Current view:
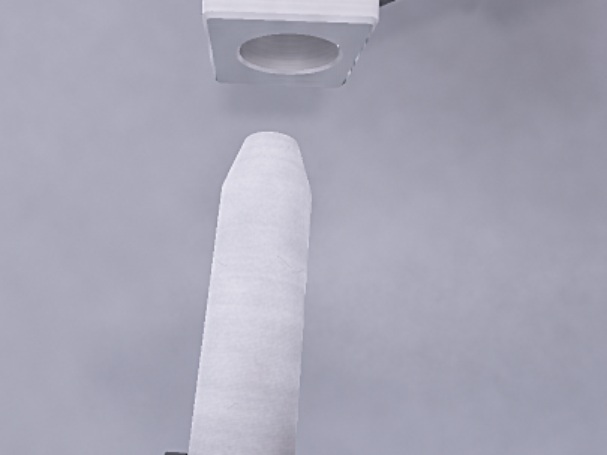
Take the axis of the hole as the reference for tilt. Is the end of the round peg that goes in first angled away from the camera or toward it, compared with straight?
away
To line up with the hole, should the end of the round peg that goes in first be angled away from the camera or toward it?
toward
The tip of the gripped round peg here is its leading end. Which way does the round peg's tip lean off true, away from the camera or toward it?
Away
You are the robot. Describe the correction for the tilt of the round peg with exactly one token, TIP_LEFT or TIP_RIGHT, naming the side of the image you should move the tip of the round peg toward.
TIP_LEFT
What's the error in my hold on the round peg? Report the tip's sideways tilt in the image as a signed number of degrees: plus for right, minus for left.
2°
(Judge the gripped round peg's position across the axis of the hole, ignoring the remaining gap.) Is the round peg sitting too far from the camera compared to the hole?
Yes
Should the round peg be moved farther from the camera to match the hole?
No
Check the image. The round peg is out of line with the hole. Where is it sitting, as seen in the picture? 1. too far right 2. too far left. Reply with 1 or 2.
2
